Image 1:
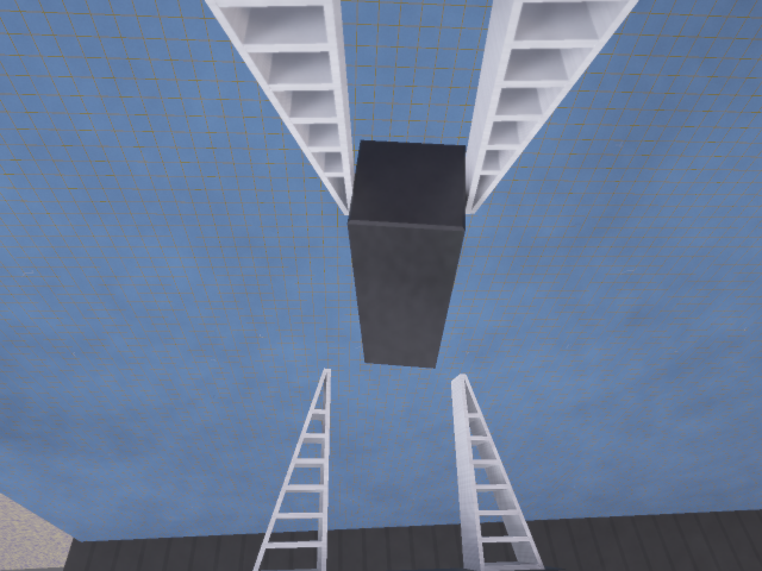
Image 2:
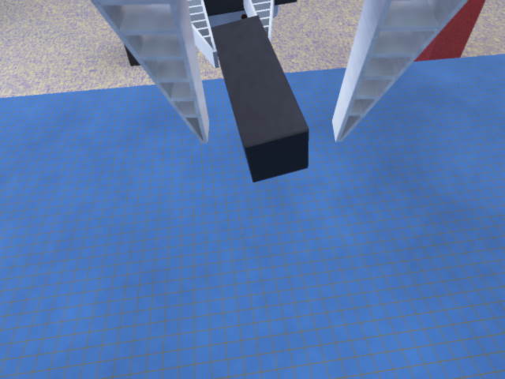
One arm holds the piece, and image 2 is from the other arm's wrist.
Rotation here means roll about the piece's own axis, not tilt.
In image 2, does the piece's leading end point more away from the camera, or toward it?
Toward
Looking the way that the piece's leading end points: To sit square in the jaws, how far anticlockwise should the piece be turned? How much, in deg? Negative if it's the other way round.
5
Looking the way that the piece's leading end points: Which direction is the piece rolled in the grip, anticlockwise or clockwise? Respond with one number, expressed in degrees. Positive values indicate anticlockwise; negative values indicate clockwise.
-5
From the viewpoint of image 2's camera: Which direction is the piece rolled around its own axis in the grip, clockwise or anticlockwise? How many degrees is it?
Anticlockwise, 5 degrees
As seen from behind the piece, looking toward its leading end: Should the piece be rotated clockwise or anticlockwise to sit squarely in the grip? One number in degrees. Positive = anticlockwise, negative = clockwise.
5
